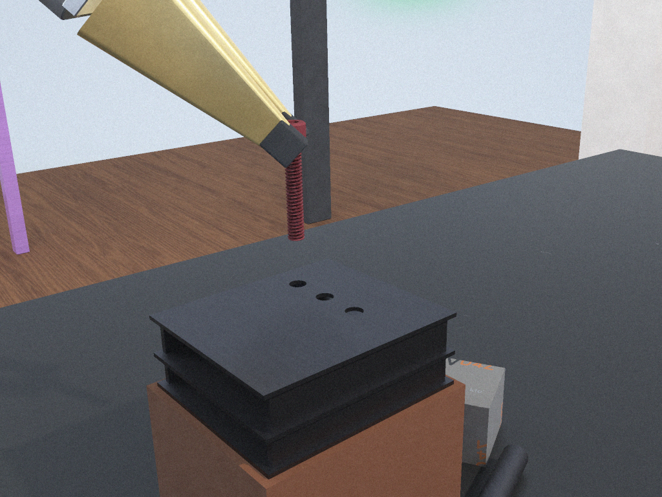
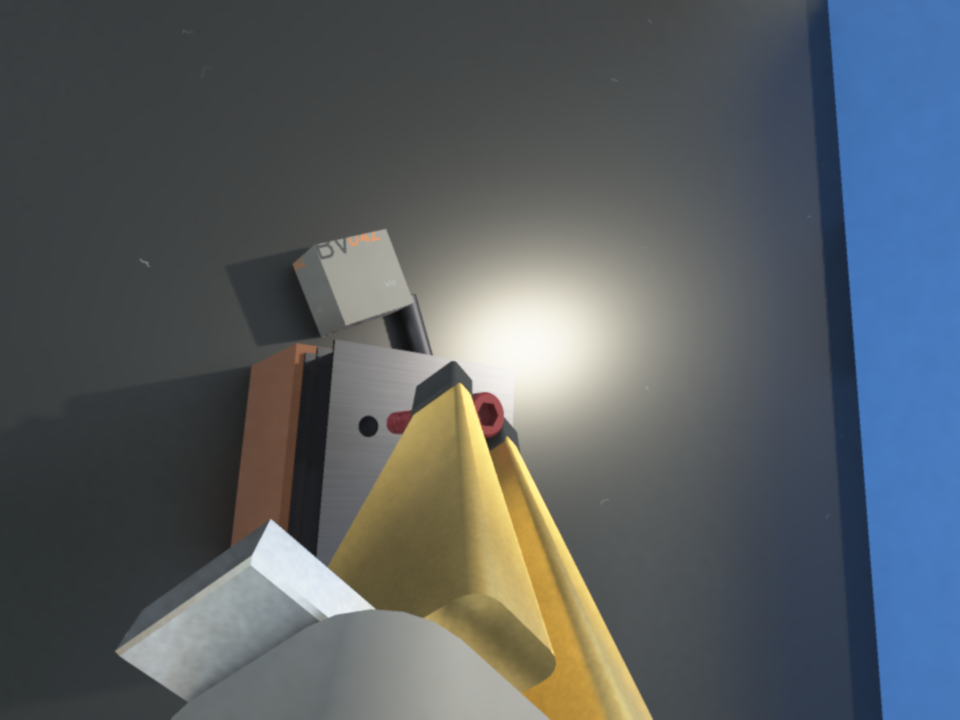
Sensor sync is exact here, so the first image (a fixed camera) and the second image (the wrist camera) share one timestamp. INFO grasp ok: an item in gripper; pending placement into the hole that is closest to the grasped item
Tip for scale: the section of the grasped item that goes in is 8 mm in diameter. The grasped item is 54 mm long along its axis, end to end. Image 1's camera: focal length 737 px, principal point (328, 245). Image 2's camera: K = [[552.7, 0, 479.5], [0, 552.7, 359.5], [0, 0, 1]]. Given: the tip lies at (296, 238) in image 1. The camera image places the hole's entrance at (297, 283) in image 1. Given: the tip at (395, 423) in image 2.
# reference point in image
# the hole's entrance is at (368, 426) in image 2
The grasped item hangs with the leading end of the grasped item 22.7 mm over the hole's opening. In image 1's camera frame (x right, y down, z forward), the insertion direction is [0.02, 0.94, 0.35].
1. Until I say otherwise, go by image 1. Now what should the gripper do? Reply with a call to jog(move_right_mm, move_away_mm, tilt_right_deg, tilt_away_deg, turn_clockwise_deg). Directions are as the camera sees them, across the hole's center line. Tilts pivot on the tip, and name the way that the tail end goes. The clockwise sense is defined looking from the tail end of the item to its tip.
jog(-0.1, -0.1, 0, 0, 0)
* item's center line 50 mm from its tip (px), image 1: (291, 130)
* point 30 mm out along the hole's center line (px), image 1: (295, 223)
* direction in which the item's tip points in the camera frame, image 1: [0.02, 0.94, 0.35]
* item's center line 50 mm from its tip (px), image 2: (479, 415)
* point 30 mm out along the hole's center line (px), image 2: (405, 422)
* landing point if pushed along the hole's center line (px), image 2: (368, 425)
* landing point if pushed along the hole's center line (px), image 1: (298, 283)
